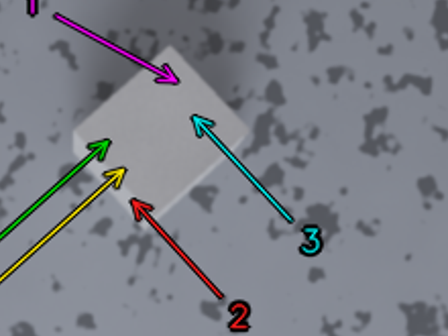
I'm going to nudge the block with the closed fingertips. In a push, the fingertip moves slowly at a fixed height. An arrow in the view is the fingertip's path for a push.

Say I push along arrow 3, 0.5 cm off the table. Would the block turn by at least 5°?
Yes
